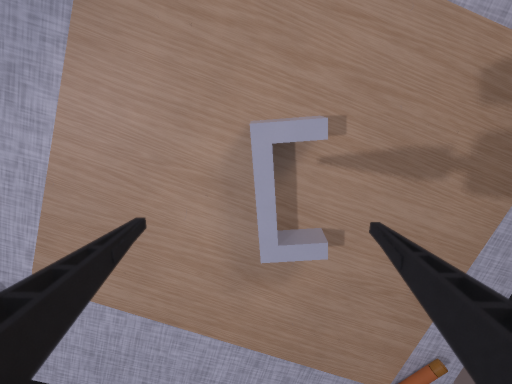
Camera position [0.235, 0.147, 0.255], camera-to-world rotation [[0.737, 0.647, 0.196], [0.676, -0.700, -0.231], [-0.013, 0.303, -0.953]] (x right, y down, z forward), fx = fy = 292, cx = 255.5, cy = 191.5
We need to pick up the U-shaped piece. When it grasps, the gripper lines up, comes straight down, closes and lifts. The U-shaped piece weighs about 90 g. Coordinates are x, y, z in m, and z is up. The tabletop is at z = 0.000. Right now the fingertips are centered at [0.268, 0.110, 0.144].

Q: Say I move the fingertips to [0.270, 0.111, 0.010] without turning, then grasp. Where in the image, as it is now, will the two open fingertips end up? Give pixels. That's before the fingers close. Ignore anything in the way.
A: [206, 160] and [315, 161]

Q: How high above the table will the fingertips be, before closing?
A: 0.010 m

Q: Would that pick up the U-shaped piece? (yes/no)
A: yes
